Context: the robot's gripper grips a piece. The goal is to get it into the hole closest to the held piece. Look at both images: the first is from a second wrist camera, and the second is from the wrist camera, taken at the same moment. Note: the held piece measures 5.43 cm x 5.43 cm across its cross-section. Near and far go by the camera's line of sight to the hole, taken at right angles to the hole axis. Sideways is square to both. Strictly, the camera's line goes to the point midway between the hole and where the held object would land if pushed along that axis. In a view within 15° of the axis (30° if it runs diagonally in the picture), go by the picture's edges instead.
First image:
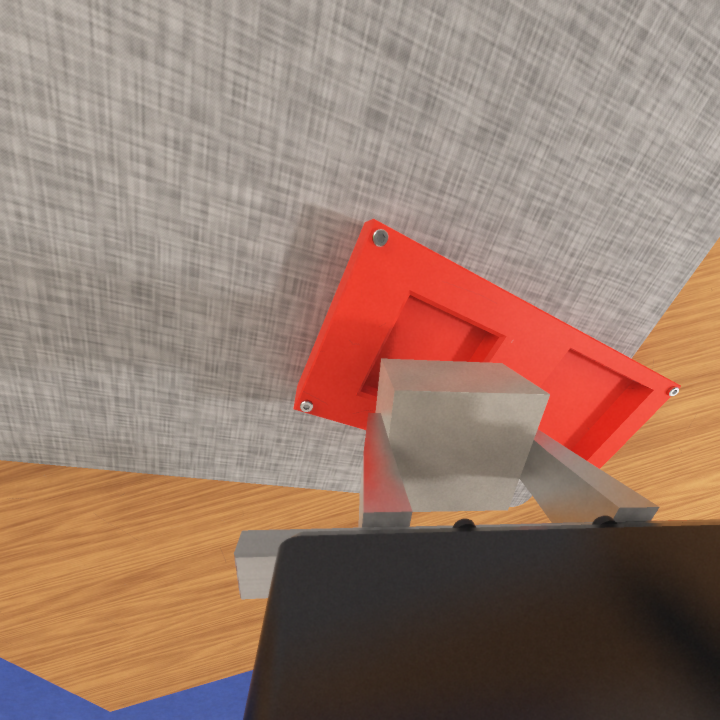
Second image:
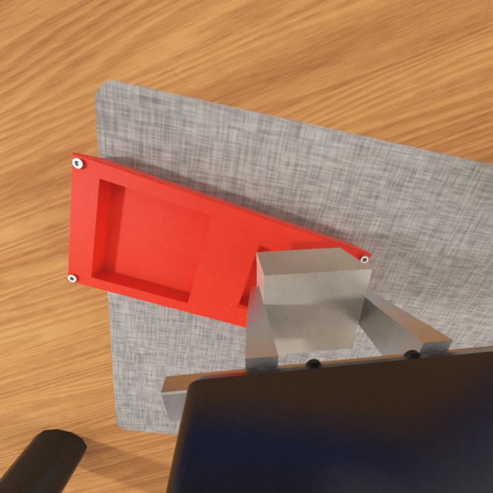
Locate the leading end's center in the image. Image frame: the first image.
[432, 414]

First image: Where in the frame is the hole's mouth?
[430, 366]

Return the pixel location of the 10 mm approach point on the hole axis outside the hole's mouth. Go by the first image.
[438, 374]

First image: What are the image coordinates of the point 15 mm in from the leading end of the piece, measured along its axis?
[444, 434]

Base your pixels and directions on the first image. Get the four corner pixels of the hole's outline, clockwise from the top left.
[411, 295], [501, 338], [446, 421], [360, 393]

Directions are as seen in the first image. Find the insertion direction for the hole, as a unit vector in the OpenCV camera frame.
[-0.13, -0.41, 0.90]

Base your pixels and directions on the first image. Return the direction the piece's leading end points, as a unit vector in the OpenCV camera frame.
[-0.08, -0.36, 0.93]

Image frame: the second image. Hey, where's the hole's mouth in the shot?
[281, 287]

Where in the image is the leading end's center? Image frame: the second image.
[295, 286]

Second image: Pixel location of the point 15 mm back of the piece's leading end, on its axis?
[303, 299]

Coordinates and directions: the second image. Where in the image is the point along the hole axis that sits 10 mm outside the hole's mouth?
[283, 294]

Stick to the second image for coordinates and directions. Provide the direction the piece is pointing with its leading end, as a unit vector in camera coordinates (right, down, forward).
[-0.08, -0.36, 0.93]

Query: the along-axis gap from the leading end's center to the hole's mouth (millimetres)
22.7

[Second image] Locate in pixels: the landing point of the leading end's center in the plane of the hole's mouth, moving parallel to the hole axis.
[288, 271]

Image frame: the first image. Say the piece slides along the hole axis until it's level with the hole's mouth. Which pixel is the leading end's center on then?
[416, 389]

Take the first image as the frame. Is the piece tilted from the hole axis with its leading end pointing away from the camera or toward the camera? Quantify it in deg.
4° away

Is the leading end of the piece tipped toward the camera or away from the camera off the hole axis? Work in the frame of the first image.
away

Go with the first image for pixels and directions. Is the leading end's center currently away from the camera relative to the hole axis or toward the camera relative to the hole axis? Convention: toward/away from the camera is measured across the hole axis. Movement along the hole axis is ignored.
away

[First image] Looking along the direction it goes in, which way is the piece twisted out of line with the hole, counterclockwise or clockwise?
It's twisted 20° counterclockwise out of line.

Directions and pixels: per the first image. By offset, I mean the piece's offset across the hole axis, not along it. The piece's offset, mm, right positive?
-13.5 mm

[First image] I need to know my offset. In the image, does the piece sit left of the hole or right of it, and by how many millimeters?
Left of it, 13.5 mm

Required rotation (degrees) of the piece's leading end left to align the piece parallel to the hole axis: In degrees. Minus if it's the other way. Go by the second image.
-2

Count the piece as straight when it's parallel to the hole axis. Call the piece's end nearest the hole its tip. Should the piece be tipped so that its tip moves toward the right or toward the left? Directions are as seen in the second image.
Its tip should move toward the right.
